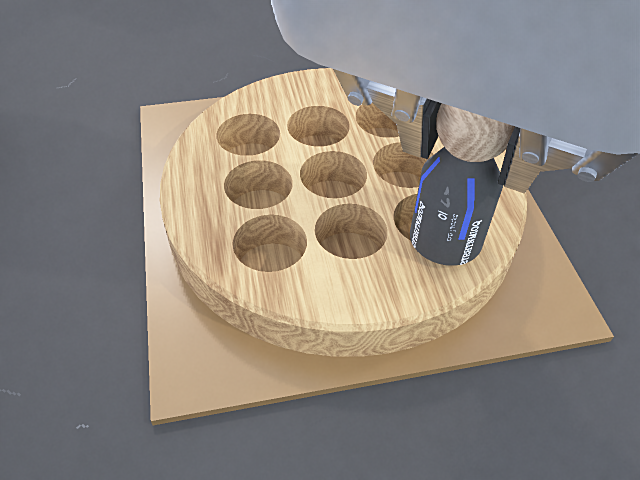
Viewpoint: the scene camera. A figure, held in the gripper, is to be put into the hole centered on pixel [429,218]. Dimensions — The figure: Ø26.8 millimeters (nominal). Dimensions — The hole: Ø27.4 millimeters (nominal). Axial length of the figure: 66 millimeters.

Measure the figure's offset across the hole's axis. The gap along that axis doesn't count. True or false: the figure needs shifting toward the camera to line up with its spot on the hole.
False
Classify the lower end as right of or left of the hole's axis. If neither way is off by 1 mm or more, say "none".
Right
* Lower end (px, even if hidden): (446, 237)
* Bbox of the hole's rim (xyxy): [393, 193, 465, 246]
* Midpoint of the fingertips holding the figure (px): (467, 159)
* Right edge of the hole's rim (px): (464, 227)
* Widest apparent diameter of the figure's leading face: 71 px
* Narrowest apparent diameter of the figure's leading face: 52 px
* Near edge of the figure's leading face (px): (440, 263)
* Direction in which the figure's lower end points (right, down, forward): [-0.02, 0.64, 0.77]
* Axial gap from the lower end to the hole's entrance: 3.1 mm
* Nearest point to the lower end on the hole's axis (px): (430, 213)
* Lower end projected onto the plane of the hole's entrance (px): (444, 242)
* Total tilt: 0°
